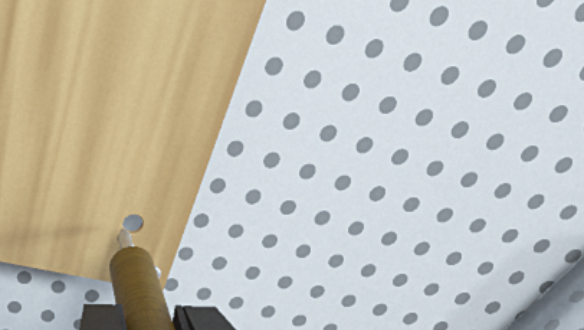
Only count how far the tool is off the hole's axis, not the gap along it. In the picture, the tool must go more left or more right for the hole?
More right

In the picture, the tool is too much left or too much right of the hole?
Too much left
